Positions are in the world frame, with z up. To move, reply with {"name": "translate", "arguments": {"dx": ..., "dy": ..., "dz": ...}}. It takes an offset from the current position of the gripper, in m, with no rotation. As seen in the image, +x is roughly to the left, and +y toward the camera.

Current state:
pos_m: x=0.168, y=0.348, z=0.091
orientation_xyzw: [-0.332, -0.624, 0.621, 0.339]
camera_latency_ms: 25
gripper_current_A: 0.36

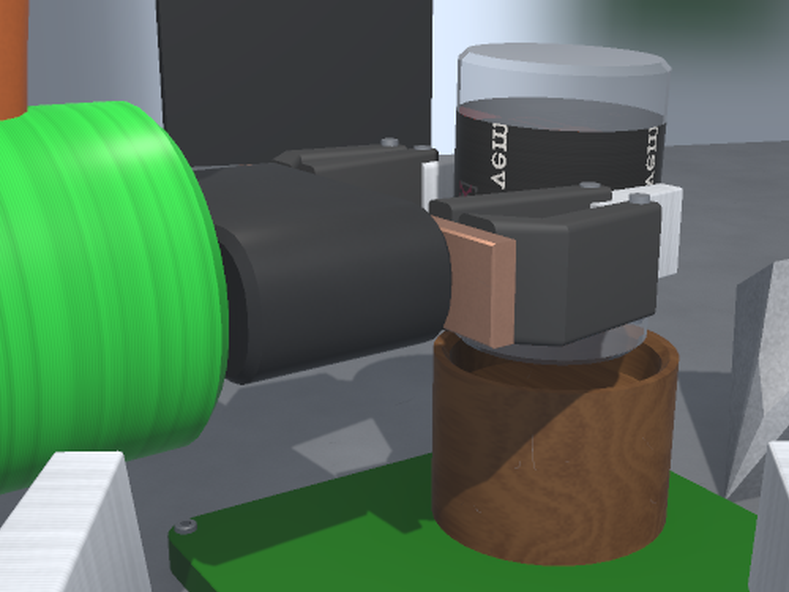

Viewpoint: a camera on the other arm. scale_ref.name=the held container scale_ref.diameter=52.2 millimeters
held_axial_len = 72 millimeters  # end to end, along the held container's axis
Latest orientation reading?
[-0.332, -0.624, 0.621, 0.339]
